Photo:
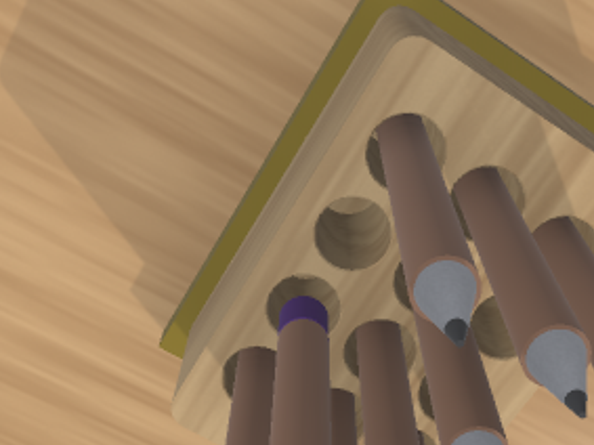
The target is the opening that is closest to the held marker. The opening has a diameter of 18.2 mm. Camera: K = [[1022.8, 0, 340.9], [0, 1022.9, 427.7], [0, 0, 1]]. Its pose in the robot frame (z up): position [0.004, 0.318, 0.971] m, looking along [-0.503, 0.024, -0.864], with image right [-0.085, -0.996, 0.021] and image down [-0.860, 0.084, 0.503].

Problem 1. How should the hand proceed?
It's lined up and straight, so slide it straight in.
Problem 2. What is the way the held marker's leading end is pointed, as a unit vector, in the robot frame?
[0.00, 0.00, -1.00]
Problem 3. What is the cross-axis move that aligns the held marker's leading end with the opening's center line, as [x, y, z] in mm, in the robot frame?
[-1.3, 0.2, 0.0]
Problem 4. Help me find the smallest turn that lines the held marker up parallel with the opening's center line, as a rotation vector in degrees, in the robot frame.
[0, 0, 0]
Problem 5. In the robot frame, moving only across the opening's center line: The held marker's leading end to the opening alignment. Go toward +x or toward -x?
-x
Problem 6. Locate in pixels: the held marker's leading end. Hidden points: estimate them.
(303, 317)
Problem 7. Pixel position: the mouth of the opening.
(304, 309)
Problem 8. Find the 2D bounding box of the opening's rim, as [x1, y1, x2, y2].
[267, 275, 340, 343]
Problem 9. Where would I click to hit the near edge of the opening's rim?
(305, 275)
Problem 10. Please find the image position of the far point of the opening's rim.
(303, 343)
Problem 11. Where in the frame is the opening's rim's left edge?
(267, 308)
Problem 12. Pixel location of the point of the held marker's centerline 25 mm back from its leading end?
(302, 363)
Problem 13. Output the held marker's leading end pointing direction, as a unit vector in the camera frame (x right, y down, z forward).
[-0.02, -0.50, 0.86]
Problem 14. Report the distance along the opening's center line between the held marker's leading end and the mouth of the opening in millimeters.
7 mm
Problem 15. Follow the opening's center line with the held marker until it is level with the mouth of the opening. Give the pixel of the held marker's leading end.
(304, 305)
